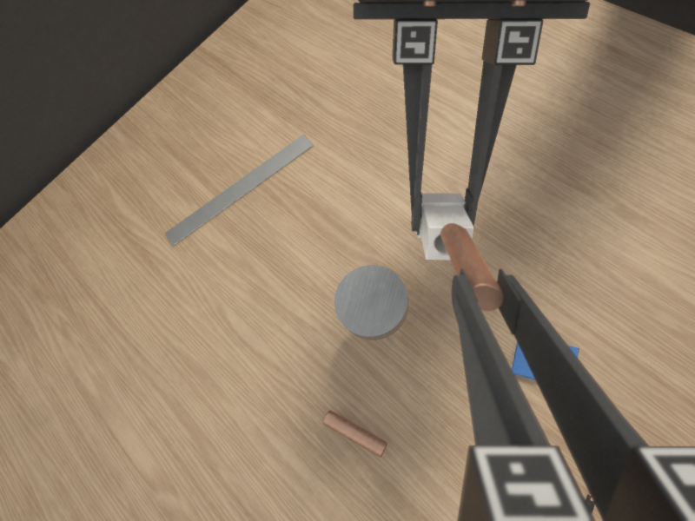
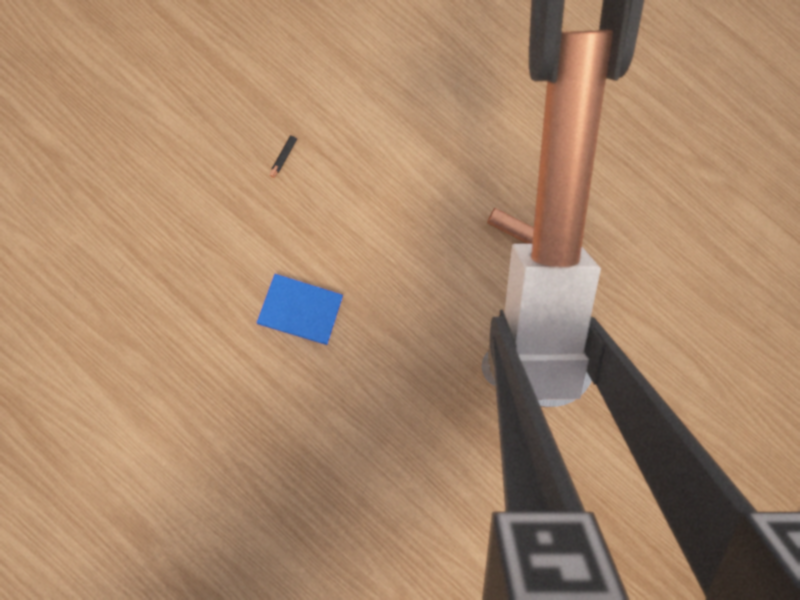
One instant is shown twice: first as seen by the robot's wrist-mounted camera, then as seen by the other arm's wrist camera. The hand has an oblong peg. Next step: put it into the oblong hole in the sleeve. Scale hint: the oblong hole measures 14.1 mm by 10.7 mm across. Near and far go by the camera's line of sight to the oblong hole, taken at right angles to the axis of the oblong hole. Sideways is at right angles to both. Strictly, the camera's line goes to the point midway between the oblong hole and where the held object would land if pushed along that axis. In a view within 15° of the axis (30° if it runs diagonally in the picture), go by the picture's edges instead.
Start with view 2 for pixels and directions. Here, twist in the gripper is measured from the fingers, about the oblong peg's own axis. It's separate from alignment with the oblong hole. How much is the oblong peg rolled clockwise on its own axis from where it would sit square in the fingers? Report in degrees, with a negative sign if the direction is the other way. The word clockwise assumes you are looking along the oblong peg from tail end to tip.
+25.4
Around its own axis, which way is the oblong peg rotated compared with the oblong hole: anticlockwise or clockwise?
Clockwise
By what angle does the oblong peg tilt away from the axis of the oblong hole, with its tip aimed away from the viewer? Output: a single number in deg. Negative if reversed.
+0.9
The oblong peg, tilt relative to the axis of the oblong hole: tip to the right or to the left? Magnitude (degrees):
Right, 2.1 deg
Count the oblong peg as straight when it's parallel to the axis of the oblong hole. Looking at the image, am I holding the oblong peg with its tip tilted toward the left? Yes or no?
No
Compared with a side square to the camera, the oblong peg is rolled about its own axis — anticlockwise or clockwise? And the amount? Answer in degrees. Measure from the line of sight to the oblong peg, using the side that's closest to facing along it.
Clockwise, 6.9 deg
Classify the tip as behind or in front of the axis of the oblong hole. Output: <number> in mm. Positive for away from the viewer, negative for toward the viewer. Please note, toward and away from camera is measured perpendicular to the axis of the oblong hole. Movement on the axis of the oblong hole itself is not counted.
-5.7
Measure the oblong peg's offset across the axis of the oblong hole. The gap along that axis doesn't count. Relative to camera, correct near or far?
Far
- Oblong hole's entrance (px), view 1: (449, 244)
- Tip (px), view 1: (454, 234)
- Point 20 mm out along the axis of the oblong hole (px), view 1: (456, 263)
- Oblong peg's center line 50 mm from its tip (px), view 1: (481, 288)
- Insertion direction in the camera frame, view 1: [0.06, -0.45, 0.89]
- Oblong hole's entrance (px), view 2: (554, 254)
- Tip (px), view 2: (554, 259)
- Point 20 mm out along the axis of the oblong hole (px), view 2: (565, 187)
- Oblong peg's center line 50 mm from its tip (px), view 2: (577, 63)
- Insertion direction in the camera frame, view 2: [0.00, 0.88, 0.48]
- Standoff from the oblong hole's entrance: 0.9 mm
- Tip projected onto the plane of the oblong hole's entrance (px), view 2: (554, 262)
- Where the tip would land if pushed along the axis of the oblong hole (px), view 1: (453, 233)
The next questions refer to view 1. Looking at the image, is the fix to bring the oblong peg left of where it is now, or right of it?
The fix is to bring it left.
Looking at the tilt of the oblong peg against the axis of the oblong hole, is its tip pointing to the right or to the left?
Left
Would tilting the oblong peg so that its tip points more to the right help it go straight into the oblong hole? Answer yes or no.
yes
